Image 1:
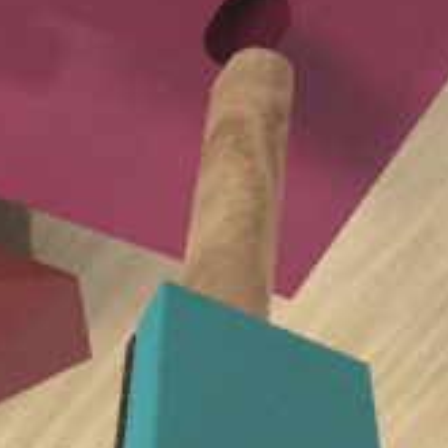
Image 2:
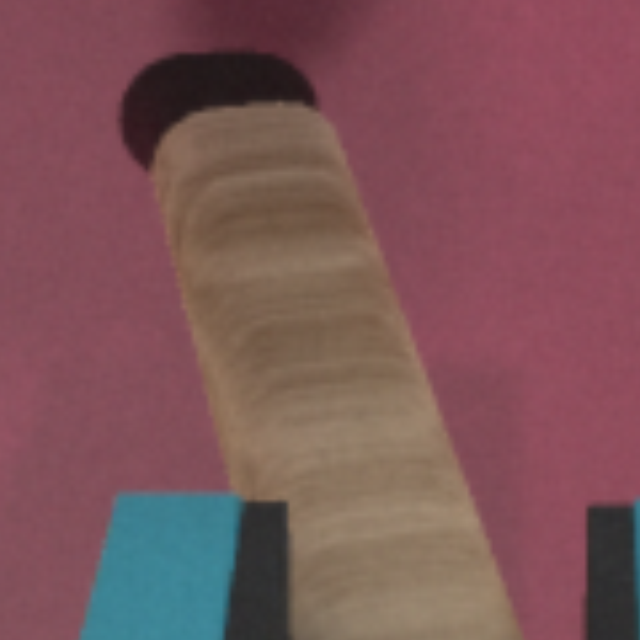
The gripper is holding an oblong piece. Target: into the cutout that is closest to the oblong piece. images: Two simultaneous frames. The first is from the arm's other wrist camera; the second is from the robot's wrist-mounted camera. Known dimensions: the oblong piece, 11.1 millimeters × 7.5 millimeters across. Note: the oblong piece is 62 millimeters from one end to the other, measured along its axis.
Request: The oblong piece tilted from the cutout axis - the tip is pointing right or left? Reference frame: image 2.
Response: left
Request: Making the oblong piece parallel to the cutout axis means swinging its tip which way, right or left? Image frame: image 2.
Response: right
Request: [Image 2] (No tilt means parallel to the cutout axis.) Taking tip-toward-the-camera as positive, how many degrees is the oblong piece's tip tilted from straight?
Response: 5 degrees
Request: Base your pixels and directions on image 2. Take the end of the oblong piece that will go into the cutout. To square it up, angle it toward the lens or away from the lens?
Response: Away from the lens
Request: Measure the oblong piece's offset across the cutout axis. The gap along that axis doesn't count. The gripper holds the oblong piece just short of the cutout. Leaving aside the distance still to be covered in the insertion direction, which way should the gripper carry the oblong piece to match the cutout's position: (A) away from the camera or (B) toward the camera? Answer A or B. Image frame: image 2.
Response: A
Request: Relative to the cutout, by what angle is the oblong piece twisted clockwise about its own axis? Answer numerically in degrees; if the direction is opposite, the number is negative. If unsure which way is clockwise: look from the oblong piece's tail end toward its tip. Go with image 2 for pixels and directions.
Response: -1
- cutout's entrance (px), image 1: [247, 28]
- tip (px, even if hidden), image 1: [253, 80]
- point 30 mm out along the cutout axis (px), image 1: [265, 199]
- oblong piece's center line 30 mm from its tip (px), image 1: [225, 287]
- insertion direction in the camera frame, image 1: [-0.06, -0.48, 0.87]
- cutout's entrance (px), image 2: [219, 117]
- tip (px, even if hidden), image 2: [244, 157]
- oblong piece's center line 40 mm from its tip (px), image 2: [378, 585]
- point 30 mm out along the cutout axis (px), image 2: [217, 361]
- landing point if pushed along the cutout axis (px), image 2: [244, 102]
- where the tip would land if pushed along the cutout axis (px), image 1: [249, 40]
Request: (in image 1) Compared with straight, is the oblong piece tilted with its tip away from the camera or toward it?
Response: It's tilted with its tip toward the camera.
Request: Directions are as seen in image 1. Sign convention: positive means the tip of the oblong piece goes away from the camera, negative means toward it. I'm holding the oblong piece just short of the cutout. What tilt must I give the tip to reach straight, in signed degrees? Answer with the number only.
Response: 5
